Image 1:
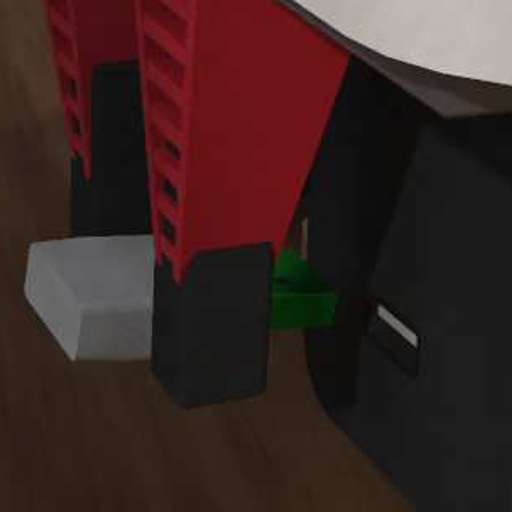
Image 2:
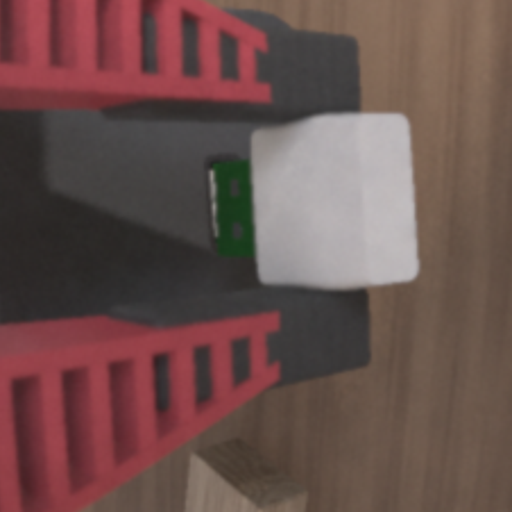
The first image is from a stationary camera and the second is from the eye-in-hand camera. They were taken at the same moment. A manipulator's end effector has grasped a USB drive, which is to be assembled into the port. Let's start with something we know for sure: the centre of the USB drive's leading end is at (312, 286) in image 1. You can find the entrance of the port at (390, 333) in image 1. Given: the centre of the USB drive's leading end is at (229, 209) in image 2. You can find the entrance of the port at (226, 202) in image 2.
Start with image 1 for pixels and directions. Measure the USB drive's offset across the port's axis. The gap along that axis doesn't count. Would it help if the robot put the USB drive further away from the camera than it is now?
Yes

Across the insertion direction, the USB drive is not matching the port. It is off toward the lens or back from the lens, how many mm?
Toward the lens, 3.3 mm.

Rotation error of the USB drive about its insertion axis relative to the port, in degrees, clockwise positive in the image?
+3

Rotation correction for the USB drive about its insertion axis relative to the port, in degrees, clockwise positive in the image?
-3
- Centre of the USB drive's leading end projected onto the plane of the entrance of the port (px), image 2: (182, 210)
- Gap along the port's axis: 0.0110 m
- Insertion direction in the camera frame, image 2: [-0.62, 0.07, 0.78]
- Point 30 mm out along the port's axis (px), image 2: (374, 199)
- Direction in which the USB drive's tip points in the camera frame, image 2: [-0.52, 0.11, 0.85]

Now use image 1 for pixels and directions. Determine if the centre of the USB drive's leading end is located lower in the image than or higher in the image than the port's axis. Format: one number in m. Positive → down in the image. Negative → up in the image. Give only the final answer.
-0.0070

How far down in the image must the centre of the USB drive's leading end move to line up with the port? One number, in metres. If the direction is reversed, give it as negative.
0.0070
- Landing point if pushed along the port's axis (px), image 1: (393, 274)
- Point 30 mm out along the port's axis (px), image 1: (160, 373)
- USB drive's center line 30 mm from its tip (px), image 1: (73, 298)
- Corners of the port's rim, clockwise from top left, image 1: (368, 294), (417, 335), (414, 373), (366, 330)
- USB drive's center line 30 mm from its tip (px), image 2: (373, 199)
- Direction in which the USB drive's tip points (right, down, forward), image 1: [0.87, 0.01, 0.49]

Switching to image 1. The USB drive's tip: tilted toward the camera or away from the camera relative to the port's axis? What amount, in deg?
Away, 5°
